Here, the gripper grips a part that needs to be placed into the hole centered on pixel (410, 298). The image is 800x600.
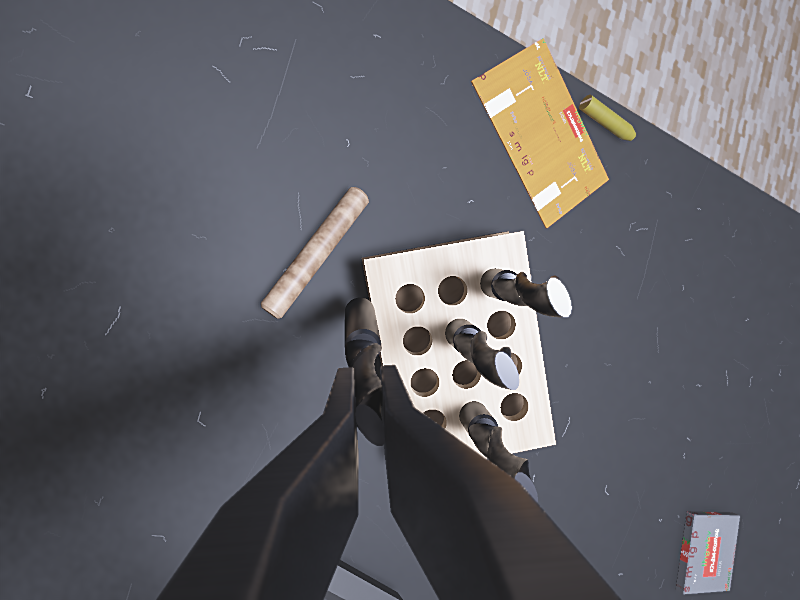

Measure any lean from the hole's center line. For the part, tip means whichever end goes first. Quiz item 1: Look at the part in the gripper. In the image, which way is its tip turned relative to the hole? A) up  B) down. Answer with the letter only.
A
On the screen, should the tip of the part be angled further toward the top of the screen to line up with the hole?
No
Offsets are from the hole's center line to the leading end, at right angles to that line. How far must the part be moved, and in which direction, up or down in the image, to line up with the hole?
4.8 mm up
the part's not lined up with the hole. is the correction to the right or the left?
to the right
